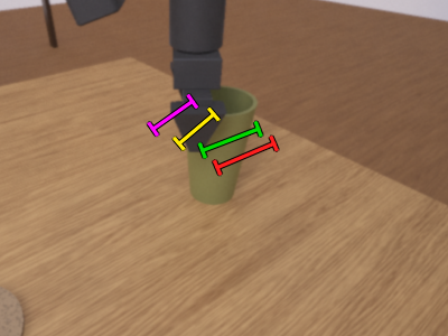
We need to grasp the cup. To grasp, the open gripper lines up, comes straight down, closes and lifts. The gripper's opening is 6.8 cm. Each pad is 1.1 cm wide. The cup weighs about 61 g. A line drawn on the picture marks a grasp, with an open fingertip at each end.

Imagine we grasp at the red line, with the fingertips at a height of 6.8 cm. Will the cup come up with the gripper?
No
